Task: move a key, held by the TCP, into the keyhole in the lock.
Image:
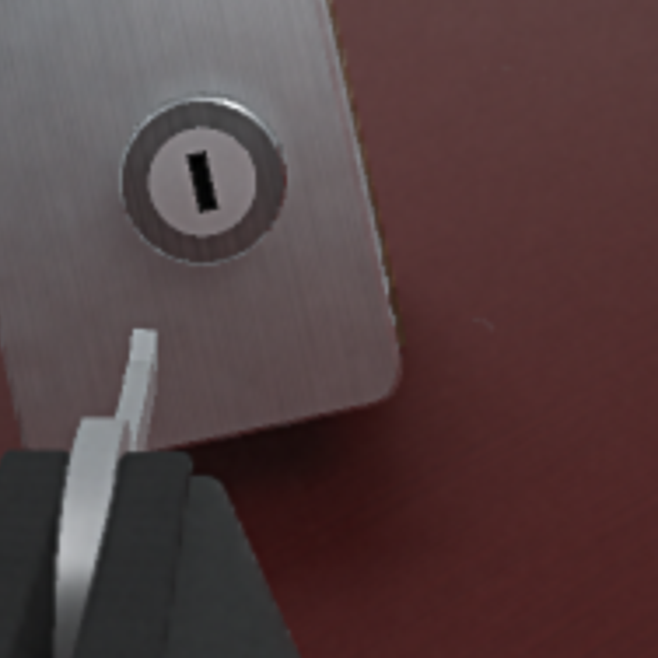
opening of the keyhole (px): (202, 181)
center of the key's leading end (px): (146, 348)
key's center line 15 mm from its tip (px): (131, 415)
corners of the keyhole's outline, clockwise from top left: (186, 154), (205, 150), (218, 209), (199, 213)
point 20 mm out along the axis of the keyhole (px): (191, 234)
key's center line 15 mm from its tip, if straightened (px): (130, 415)
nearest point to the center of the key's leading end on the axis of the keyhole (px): (180, 288)
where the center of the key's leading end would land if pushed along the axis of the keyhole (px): (175, 230)
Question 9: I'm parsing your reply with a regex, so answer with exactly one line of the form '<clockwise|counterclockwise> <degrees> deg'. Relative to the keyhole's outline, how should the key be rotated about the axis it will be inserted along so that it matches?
counterclockwise 13.1 deg
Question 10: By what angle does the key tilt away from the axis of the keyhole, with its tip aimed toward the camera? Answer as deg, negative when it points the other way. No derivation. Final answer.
-0.2
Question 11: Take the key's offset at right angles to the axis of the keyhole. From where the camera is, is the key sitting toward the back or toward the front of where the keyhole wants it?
back
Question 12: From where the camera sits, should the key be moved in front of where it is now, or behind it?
in front
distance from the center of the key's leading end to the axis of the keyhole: 6.6 mm
